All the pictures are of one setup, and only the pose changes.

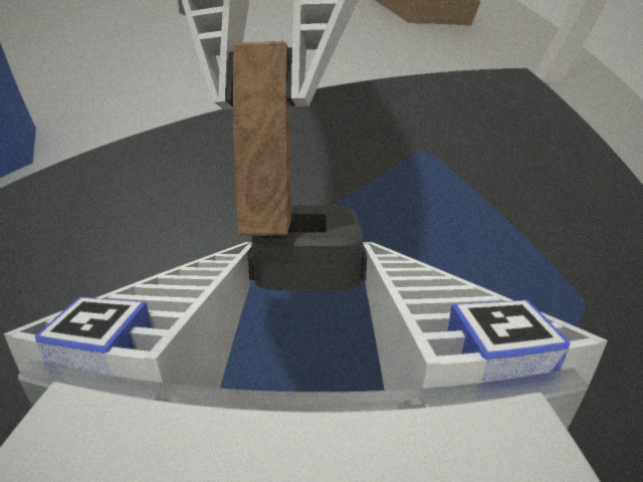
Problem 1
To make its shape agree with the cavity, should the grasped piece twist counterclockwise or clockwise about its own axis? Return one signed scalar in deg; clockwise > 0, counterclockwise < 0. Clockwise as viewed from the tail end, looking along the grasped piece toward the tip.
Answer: 1
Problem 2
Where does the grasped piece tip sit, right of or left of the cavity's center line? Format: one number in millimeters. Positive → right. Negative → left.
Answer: -10.3
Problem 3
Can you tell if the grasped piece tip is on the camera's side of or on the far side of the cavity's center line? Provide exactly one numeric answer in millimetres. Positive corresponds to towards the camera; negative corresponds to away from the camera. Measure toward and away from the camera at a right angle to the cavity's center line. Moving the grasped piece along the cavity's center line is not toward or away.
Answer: 11.3

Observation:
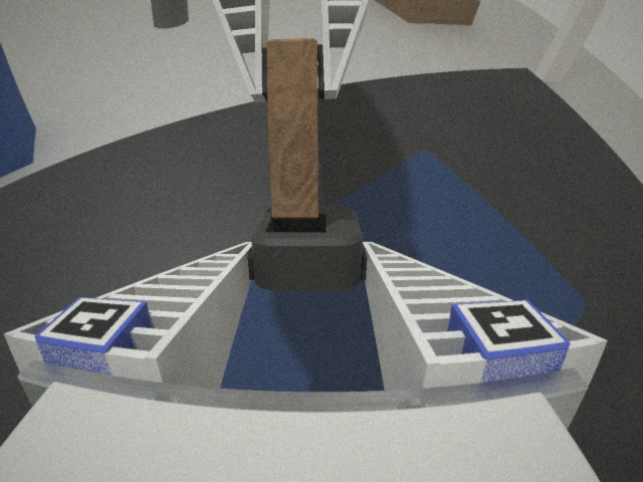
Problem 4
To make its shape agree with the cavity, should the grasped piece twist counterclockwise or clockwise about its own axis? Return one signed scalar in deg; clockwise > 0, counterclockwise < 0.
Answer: 0
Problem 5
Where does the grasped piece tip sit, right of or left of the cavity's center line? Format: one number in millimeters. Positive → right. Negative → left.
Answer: -0.1
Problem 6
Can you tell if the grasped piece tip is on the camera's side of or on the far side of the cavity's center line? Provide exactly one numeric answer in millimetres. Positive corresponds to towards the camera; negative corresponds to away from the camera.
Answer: 2.0

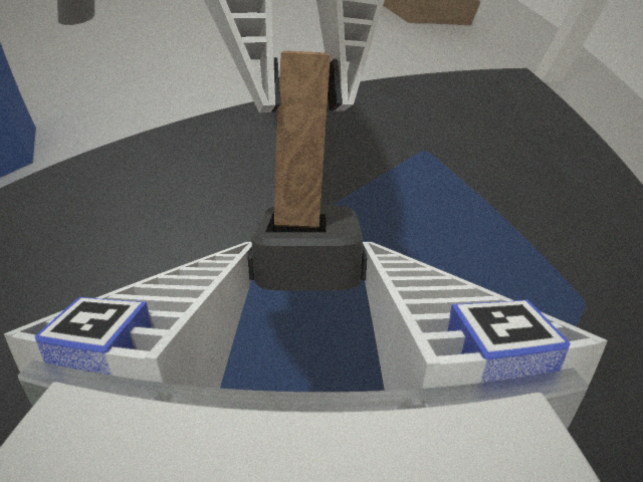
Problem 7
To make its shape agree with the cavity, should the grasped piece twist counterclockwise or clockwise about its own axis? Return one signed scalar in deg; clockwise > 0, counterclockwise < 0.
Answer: 2
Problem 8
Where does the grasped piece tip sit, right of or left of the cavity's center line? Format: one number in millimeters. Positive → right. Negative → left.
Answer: 0.0
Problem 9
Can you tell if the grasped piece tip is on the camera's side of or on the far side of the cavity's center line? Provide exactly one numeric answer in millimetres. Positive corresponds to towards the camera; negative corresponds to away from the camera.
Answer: -0.2

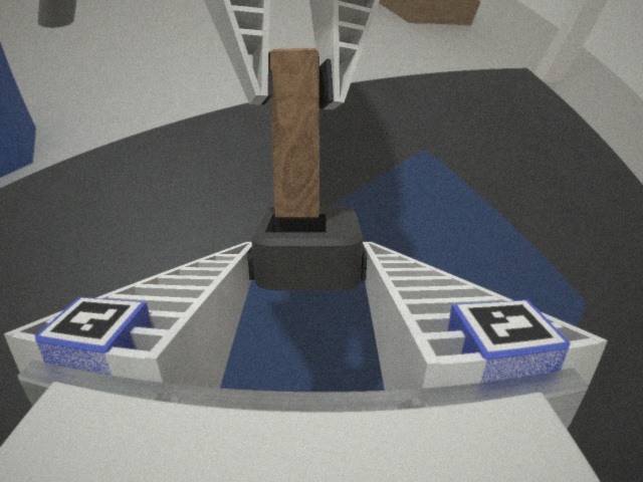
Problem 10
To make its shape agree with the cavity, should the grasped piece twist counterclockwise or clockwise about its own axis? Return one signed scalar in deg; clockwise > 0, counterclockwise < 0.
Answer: -1
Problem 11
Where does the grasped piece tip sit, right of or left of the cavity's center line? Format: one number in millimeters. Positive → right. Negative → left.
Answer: 0.5
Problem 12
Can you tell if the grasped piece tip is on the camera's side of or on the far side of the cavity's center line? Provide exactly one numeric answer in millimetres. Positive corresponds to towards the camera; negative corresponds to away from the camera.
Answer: -4.9

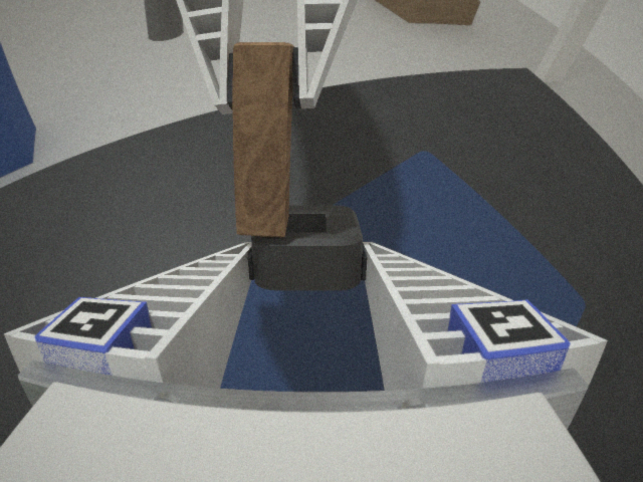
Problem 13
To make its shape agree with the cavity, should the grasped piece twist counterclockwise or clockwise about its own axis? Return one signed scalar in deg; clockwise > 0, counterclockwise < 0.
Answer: 0
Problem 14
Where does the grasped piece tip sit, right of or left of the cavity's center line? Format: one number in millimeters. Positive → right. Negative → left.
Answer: -11.0
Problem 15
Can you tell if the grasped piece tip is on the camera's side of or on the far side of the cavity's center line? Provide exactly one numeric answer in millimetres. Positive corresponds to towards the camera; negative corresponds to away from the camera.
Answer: 9.1

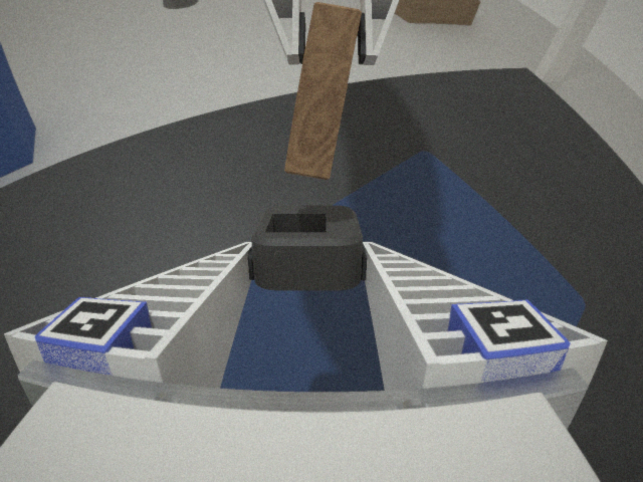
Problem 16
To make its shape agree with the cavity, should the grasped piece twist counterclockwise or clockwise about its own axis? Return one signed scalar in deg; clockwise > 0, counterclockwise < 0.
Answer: 0
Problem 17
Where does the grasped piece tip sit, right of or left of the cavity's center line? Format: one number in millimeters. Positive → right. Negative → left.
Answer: 3.7
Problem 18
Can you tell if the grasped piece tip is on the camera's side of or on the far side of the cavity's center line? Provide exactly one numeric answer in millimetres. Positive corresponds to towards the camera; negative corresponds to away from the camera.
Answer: -2.9

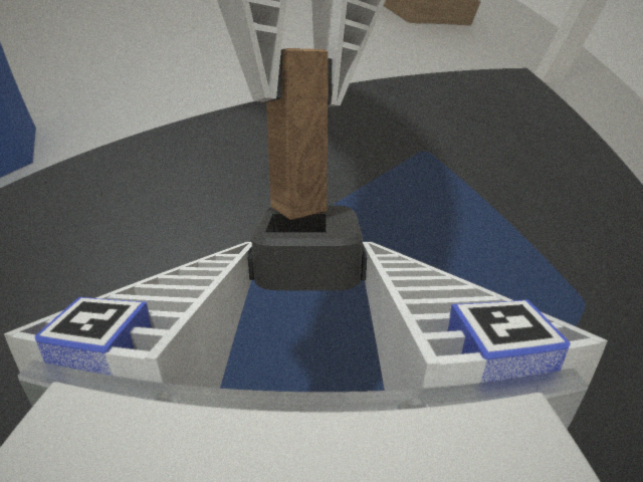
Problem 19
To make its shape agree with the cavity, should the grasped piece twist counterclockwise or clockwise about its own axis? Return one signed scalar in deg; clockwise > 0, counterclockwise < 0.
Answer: 34
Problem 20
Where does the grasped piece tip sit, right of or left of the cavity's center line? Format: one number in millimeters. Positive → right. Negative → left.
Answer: 0.5
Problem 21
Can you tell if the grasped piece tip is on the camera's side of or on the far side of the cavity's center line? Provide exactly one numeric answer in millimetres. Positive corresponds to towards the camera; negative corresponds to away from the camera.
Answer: -6.2

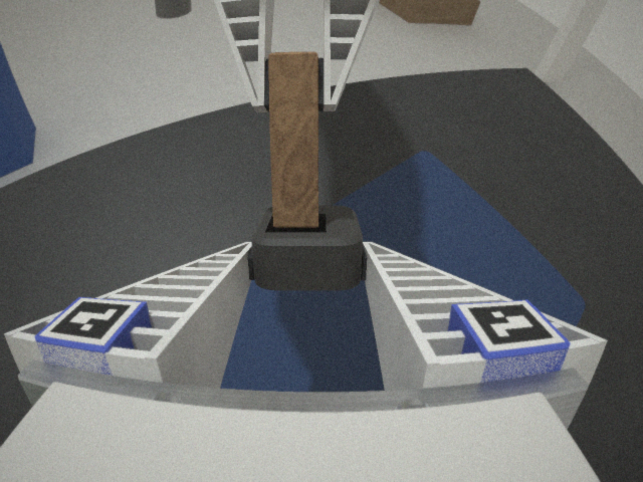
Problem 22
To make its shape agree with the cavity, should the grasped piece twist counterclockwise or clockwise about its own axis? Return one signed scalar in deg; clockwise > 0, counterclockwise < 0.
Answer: 0
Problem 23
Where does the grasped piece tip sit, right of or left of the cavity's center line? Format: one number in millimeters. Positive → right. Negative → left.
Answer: 0.0
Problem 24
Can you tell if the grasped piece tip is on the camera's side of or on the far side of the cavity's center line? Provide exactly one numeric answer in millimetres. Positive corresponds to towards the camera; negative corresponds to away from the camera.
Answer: 0.0
